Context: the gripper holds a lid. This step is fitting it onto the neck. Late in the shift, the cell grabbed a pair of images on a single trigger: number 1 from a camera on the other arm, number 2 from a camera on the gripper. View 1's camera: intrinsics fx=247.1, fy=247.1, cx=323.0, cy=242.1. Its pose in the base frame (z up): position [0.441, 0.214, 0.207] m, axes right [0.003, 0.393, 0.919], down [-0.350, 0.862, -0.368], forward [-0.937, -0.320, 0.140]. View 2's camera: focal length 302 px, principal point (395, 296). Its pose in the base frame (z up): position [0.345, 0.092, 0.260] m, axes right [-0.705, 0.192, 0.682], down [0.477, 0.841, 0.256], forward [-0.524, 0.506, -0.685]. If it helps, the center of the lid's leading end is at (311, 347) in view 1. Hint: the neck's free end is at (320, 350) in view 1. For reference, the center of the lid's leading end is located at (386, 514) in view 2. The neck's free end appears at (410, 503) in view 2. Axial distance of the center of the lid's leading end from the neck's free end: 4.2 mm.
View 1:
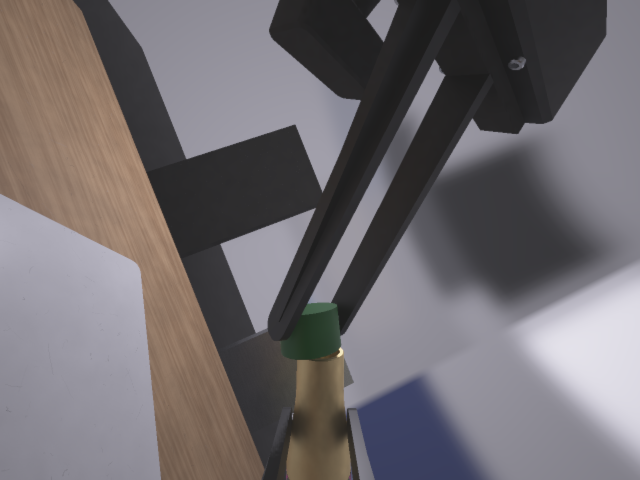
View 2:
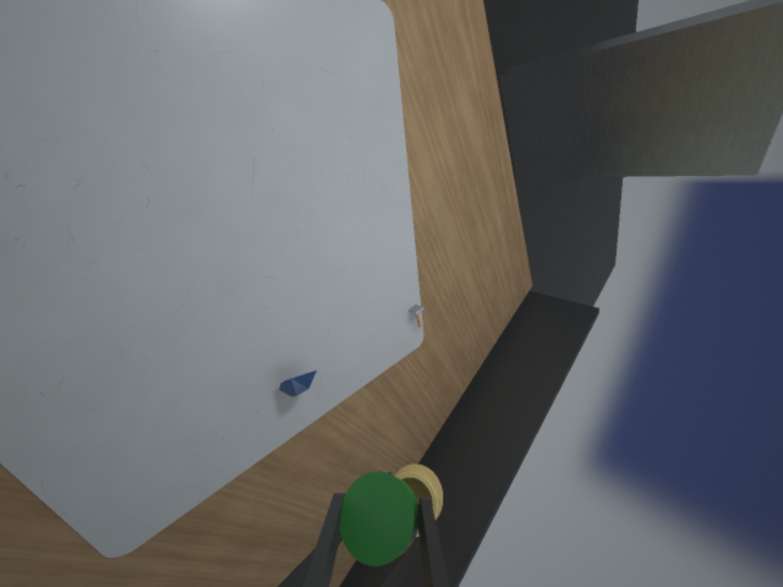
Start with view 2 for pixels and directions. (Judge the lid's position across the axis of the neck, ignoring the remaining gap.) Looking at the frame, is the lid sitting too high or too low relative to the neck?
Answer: Too low
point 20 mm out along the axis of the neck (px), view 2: (406, 508)
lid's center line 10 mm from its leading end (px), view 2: (380, 514)
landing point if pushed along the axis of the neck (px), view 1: (311, 358)

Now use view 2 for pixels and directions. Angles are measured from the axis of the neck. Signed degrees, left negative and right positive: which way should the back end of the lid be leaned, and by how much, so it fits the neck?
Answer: +4°

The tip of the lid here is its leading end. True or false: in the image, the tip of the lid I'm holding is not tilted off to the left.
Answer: True
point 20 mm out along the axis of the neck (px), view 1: (321, 306)

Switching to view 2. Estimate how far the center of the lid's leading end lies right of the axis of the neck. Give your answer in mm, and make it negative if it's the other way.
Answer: -9

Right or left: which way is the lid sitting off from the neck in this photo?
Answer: left
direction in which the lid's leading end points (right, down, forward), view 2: [0.18, 0.57, 0.80]
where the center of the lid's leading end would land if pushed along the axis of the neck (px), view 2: (387, 513)

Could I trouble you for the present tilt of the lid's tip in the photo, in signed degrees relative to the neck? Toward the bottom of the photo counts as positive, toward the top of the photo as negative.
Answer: +6°

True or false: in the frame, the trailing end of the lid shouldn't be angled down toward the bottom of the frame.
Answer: False

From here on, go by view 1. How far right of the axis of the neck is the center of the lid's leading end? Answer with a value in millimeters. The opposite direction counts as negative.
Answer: -4

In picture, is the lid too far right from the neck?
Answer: No

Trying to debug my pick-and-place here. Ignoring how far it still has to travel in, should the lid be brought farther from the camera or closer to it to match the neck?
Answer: Farther

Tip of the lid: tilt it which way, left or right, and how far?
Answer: 7° to the left

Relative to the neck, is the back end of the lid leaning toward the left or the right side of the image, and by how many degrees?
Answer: Toward the left side, 7 degrees
